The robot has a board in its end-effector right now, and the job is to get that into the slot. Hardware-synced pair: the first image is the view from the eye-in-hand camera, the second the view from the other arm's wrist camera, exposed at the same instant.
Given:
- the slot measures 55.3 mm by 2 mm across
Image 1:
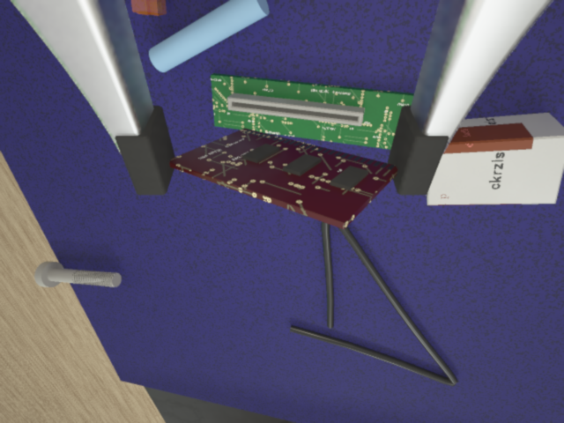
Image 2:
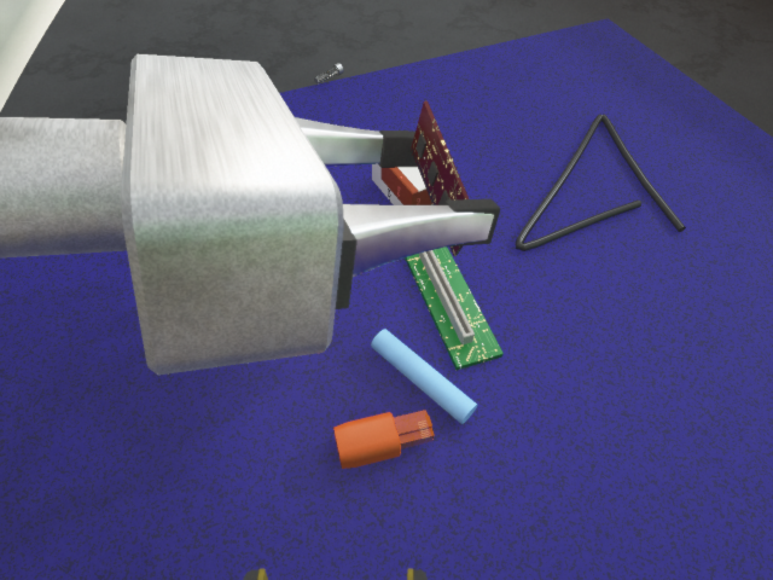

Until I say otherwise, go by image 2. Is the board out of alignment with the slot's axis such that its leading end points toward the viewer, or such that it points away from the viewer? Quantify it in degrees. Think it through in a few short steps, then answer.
If it were straight, the board would be seen about 47° from end-on
It's seen about 30° from end-on
Its rear end leans 47 - 30 = 17° toward the viewer, so its leading end points away from the viewer
Answer: 17 degrees away
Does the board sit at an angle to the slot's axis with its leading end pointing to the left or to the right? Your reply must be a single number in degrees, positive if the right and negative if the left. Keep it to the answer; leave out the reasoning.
-8
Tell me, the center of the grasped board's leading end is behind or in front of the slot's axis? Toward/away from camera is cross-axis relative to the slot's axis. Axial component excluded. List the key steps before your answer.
Image 2: leading end at (432, 201), slot at (445, 287)
Image 1: leading end at (313, 147), slot at (292, 111)
Let g be the gap along the axis, d the offset away from image 2's camera, and s the offset to the right in image 2
s ≈ -12.7 mm
In image 2 it looks 36.7 mm out along the axis: 0.61 g + 0.79 d + 0.03 s = 36.7
In image 1 it looks 11.9 mm across the axis (right is positive): 1.0 d + 0.08 s = 11.9
Solving: g = 44.1 mm, d = 12.9 mm
Answer: Behind
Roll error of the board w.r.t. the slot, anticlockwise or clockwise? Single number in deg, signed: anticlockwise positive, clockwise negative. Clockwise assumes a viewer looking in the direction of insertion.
2
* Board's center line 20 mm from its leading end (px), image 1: (276, 169)
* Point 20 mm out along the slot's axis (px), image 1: (279, 128)
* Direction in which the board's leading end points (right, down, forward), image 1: [0.57, -0.43, 0.71]
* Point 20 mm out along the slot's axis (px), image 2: (451, 262)
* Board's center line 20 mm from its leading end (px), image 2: (442, 178)
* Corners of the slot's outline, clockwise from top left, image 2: (424, 248), (428, 248), (469, 331), (465, 332)
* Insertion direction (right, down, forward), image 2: [-0.03, 0.59, 0.81]
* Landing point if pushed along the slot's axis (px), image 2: (424, 264)
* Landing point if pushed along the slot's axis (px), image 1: (334, 104)
